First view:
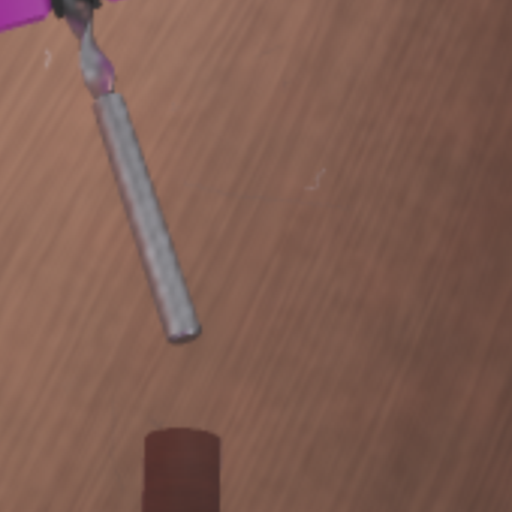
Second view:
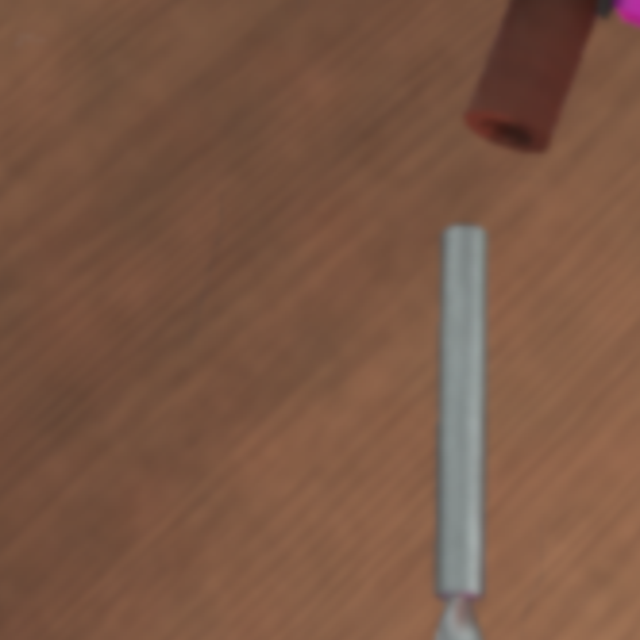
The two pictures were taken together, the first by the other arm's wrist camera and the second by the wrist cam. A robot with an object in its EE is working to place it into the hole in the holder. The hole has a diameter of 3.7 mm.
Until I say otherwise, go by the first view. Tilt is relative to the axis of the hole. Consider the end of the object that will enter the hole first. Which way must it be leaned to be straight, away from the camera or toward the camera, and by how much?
Toward the camera, 6.9°
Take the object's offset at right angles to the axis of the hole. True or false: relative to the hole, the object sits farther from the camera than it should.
False
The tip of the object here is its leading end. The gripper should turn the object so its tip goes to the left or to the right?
So the tip goes to the left.
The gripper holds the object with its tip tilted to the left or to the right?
The tip is tilted to the right.
